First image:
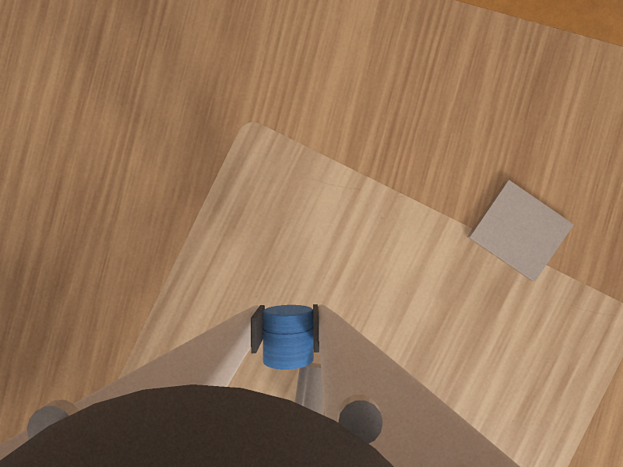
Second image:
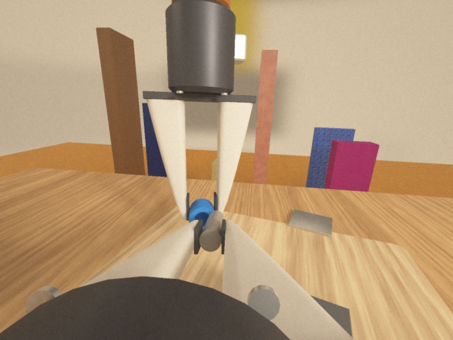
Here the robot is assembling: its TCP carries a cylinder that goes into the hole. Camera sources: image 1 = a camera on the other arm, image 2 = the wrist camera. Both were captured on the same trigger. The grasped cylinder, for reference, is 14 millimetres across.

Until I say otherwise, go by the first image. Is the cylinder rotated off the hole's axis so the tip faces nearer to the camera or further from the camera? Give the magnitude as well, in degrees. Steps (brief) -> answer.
Tip at (314, 365)
10 mm back along its center line: (311, 388)
If it were straight, that would be at (314, 386)
The difference has a component of 2.2 px nearer to the camera
At about 1.0 px/mm, that's 2.2 / 1.0 = 2.2 mm
Its back end leans asin(2.2 / 10) = 13° that way, so its tip points further from the camera
So: Further, 13°
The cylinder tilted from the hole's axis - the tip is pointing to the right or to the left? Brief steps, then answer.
Tip at (314, 365)
10 mm back along its center line: (311, 388)
If it were straight, that would be at (314, 386)
The difference has a component of 3.4 px to the left
At about 2.11 px/mm, that's 3.4 / 2.11 = 1.6 mm
Its back end leans asin(1.6 / 10) = 9° that way, so its tip points to the right
So: Right
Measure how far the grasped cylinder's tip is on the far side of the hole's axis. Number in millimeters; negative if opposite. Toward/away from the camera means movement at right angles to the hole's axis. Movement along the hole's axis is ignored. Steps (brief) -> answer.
The first image: tip at (314, 365), hole at (288, 359)
The second image: tip at (216, 218), hole at (202, 220)
Let g be the gap along the axis, d the offset away from the first image's camera, and s the offset to the right in the first image
s ≈ 12.6 mm
In the first image it looks 3.1 mm out along the axis: 0.94 g - 0.34 d + 0.01 s = 3.1
In the second image it looks -0.7 mm out along the axis: 0.45 g + 0.89 d + 0.08 s = -0.7
Solving: g = 2.1 mm, d = -3.0 mm
So: -3.0
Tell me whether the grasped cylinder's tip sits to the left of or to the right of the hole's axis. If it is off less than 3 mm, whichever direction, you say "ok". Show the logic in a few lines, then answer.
Tip at (314, 365), hole at (288, 359)
Gap along the axis ≈ 2.0 mm
Pushed straight in, it lands at (314, 360)
Its miss has a component of 25.9 px to the right
Scale that way ≈ 2.06 px/mm
Offset = 25.9 / 2.06 = 12.6 mm
So: Right
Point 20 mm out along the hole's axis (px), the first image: (288, 401)
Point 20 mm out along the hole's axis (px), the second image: (203, 231)
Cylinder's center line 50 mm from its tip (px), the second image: (212, 234)
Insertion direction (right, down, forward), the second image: [-0.15, -0.21, 0.97]
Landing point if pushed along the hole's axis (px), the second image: (216, 217)
